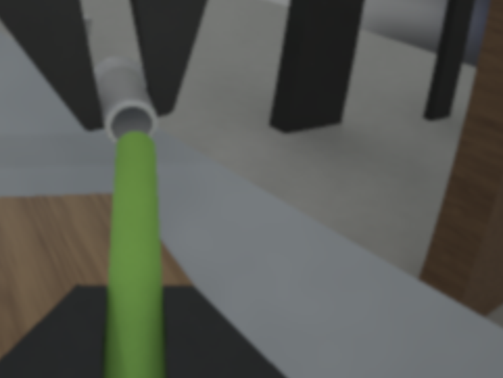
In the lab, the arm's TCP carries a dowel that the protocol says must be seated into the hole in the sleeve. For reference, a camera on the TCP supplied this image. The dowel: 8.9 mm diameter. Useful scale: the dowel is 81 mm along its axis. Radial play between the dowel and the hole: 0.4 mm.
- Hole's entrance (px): (131, 125)
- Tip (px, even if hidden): (135, 146)
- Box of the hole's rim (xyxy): [111, 106, 152, 143]
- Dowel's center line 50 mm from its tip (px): (135, 291)
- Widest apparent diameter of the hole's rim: 42 px
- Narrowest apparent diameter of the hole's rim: 36 px
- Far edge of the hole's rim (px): (137, 142)
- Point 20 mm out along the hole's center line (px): (145, 170)
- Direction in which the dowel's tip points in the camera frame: [0.01, -0.38, 0.93]
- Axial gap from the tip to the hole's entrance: 6.3 mm
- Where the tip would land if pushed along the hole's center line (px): (131, 133)
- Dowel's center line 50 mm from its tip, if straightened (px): (181, 294)

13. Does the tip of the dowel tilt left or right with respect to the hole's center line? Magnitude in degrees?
Right, 8 degrees

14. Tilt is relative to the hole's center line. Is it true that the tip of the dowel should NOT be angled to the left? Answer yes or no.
no

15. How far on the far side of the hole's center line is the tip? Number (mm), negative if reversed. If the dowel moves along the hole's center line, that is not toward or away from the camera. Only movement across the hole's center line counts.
2.0

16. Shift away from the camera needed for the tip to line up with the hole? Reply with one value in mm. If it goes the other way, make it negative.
-2.0

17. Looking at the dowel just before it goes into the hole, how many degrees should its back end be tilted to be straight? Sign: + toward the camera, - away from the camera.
-4°
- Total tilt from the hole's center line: 9 degrees
